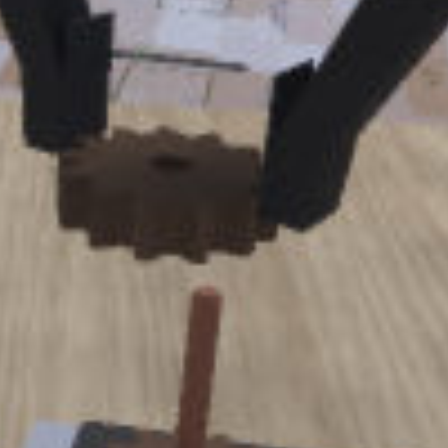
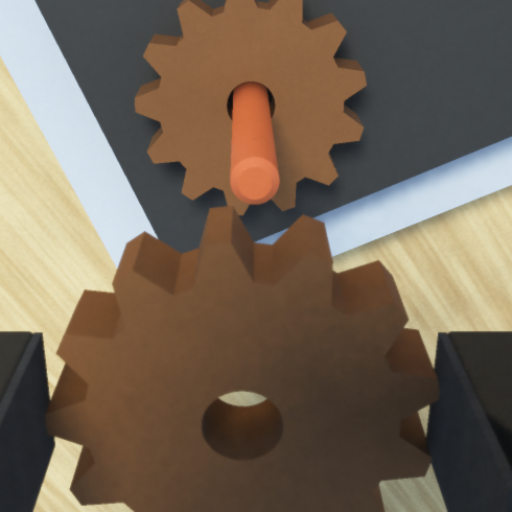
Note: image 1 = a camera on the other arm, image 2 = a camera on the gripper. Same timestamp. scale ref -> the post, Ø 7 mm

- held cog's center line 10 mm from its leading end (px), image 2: [242, 418]
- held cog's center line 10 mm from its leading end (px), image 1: [170, 171]
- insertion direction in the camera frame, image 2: [0.00, -0.43, 0.90]
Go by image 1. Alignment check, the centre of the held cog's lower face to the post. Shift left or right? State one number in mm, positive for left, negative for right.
-10.0
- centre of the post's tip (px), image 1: [207, 290]
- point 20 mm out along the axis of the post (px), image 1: [217, 206]
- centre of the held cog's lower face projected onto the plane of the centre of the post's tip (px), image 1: [157, 317]
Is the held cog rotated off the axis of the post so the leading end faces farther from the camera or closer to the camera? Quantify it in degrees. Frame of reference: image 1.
0°
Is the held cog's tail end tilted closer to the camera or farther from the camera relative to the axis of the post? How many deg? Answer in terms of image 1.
0°
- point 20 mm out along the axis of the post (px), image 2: [257, 234]
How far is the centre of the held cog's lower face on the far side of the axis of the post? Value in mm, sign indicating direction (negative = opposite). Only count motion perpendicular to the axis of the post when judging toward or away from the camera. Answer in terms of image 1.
-15.0
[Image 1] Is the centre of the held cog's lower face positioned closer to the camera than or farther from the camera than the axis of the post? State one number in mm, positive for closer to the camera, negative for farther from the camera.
15.0
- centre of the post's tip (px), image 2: [254, 183]
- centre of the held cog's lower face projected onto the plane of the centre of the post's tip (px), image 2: [242, 298]
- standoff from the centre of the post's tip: 22.5 mm
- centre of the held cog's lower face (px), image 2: [243, 374]
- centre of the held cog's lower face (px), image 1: [166, 217]
